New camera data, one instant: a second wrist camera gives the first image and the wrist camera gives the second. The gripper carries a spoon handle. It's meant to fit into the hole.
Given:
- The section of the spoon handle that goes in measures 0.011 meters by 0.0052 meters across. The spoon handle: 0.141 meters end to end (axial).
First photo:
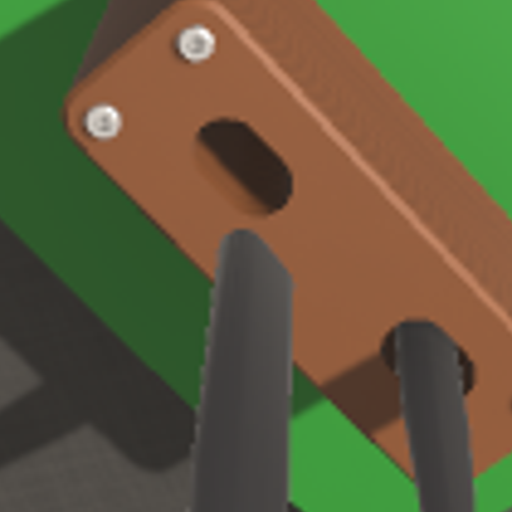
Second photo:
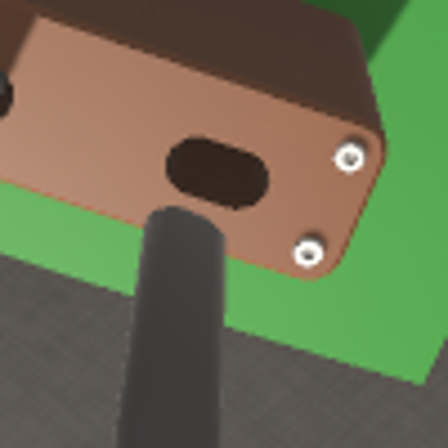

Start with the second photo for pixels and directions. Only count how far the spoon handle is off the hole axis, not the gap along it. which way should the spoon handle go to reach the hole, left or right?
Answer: right
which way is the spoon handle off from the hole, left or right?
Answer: left
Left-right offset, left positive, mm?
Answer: 3.9 mm
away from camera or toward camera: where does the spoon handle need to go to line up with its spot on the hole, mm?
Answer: away from camera, 1.4 mm
